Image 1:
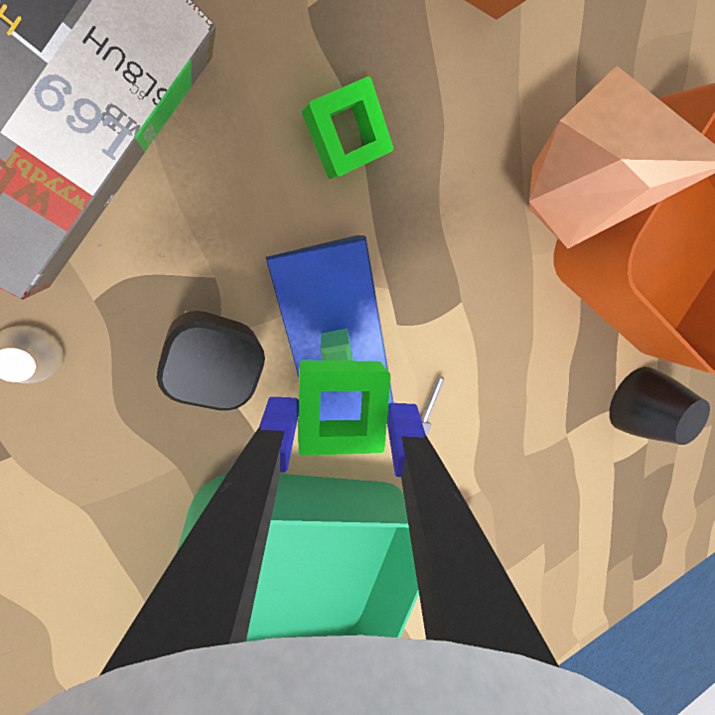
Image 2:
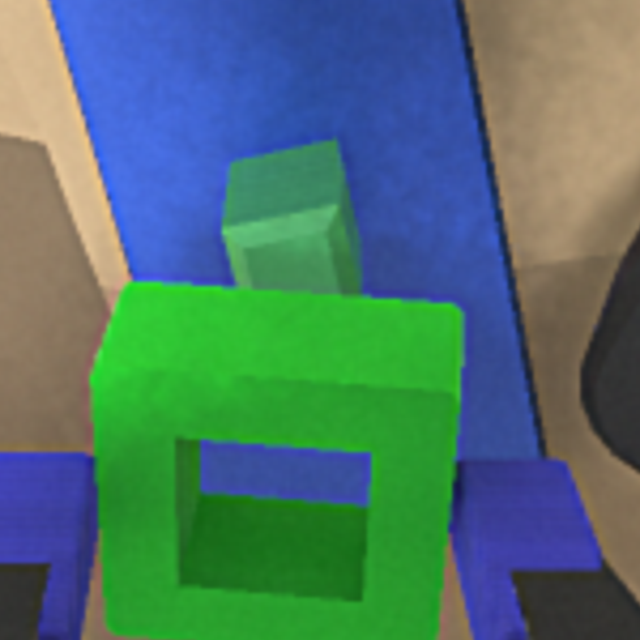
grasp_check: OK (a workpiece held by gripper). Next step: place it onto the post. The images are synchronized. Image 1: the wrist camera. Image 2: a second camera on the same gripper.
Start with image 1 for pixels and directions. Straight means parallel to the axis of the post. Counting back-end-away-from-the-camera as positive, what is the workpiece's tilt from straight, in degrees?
-7 degrees
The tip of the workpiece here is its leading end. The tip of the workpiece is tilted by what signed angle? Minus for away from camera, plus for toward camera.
-7°
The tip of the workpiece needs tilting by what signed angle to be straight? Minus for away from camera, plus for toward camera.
+7°
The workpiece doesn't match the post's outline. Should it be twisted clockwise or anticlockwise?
anticlockwise
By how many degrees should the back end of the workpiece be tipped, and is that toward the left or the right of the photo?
6°, toward the left.
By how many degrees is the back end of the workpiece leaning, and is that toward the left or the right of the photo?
6°, toward the right.
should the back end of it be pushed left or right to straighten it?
left
